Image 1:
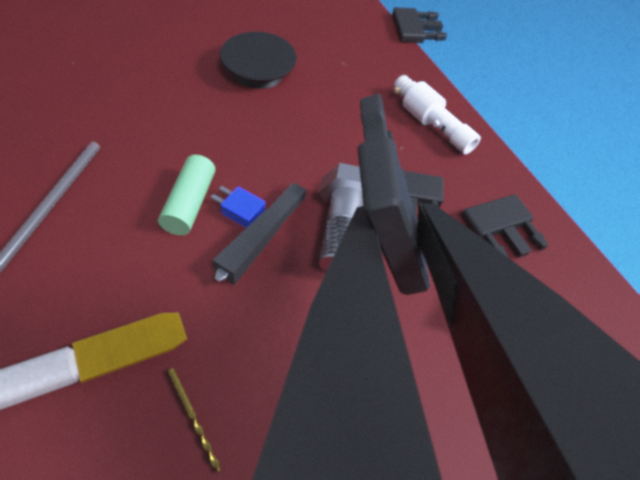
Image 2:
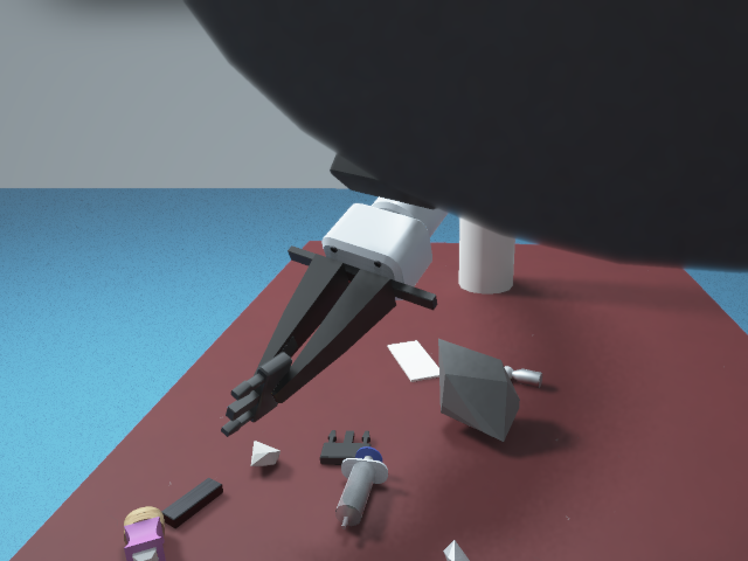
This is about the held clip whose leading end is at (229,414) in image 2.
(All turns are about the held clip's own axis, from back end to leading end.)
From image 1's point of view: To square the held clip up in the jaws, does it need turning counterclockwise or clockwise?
Clockwise
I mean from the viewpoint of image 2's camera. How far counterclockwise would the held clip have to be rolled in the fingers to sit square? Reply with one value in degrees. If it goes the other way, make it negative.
+17
